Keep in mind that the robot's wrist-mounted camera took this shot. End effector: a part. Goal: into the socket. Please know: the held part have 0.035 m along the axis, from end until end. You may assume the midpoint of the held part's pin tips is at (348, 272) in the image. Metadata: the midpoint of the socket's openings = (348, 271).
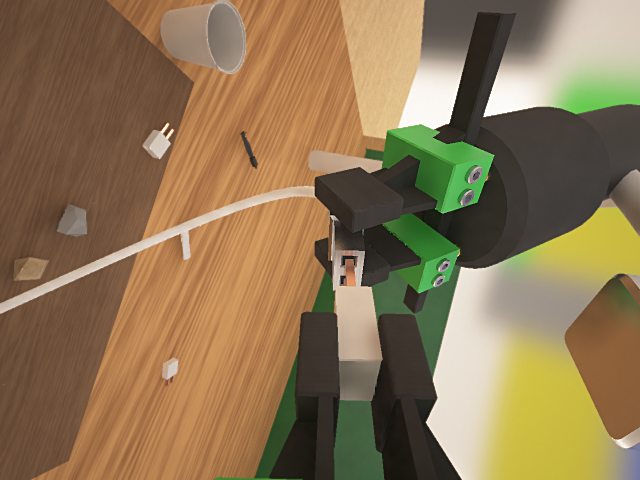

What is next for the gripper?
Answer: It's lined up and straight, so push it straight in.

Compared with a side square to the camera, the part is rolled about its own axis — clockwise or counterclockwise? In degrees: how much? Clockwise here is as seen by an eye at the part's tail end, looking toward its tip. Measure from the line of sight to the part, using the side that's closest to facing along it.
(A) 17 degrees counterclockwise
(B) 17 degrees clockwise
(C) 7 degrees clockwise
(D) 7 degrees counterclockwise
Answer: C
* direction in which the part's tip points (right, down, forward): [0.02, -0.61, 0.79]
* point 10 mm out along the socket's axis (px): (350, 296)
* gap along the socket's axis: 0.2 mm
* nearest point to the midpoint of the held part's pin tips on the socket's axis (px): (348, 272)
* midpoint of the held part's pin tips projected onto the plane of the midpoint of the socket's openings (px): (348, 271)
